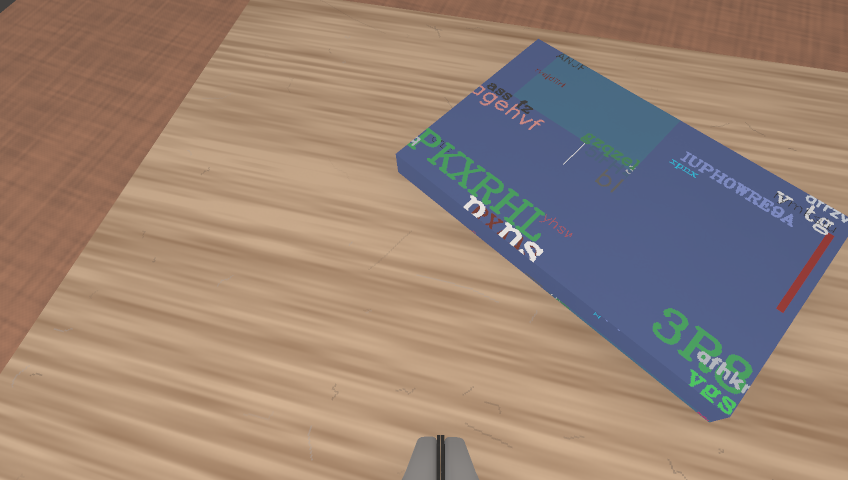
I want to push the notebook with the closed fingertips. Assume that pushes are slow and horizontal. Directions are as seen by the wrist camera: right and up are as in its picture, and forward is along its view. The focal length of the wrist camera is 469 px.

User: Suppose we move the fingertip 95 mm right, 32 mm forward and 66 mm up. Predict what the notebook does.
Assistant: It slides, and turns counterclockwise by about 40° (seen from above).

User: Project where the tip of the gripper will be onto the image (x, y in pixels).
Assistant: [707, 219]
